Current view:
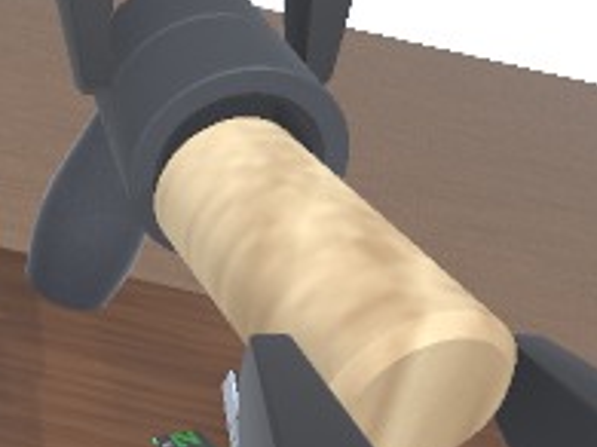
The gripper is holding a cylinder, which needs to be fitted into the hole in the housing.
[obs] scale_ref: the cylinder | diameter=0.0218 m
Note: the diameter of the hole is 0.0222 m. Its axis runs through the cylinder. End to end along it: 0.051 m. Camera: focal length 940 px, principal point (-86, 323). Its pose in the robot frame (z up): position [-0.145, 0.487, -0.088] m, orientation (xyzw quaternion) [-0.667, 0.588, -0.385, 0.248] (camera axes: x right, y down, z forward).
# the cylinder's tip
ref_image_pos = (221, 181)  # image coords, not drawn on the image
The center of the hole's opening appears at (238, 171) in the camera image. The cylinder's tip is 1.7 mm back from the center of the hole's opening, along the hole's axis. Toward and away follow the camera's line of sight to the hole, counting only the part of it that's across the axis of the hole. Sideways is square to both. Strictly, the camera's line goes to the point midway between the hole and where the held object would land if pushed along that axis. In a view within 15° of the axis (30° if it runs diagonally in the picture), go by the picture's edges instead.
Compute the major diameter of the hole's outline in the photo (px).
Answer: 160
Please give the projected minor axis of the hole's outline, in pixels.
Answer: 126
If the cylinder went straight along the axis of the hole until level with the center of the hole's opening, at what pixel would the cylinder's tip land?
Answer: (218, 175)
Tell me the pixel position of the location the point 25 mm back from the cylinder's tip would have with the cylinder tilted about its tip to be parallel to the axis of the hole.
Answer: (270, 275)
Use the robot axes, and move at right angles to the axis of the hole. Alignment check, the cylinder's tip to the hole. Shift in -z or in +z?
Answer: +z
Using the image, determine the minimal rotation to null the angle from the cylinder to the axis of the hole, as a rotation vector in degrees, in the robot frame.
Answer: [0, -3, -10]
